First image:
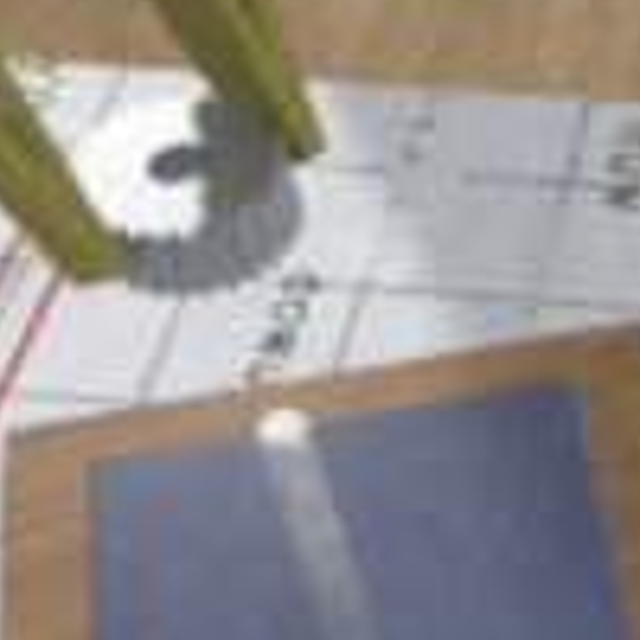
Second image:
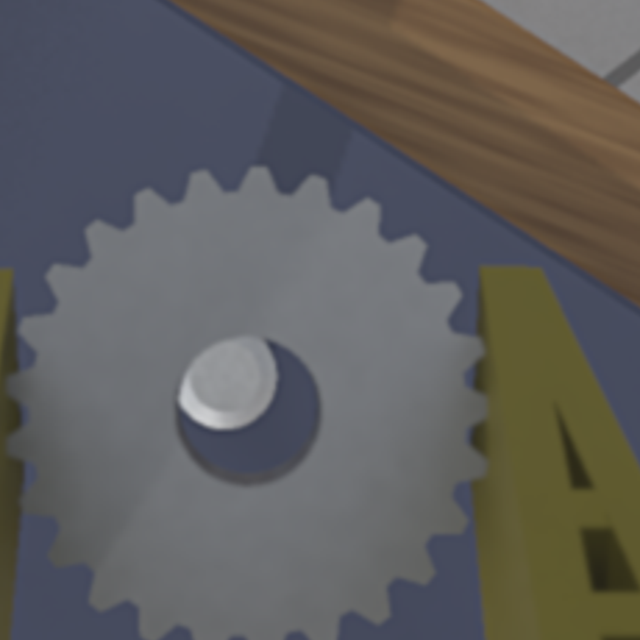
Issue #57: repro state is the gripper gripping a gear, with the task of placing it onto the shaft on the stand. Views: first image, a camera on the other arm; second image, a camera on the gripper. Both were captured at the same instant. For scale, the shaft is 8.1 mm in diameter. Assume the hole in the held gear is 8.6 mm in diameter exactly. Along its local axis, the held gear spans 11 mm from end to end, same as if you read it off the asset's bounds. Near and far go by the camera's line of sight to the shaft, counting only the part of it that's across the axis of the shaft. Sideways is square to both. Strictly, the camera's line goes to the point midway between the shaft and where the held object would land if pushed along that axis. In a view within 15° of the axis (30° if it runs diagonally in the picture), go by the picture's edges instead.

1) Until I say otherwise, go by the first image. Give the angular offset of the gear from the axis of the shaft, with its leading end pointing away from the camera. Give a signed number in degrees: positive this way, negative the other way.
0

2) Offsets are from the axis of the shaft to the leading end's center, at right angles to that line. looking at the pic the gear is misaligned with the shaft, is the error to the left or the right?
to the left

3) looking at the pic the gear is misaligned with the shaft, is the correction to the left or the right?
to the right

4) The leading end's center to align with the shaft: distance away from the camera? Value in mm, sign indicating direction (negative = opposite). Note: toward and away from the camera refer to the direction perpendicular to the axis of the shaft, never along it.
0.5

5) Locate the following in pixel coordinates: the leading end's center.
(199,227)

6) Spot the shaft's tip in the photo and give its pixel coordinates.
(279,424)

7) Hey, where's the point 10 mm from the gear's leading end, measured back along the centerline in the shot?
(180,171)

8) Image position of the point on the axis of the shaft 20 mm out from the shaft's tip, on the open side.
(249,334)

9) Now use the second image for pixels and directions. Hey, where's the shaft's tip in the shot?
(224,377)

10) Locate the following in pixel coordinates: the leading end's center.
(248,403)

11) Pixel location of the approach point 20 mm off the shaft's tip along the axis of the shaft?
(223,386)

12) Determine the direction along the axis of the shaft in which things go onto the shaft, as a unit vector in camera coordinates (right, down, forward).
[0.00, 0.14, 0.99]

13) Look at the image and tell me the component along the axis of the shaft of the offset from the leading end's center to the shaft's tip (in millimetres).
42.0

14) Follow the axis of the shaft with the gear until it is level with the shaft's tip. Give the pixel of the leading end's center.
(246,380)

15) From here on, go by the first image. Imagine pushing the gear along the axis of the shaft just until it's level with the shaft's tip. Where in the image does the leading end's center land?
(269,429)
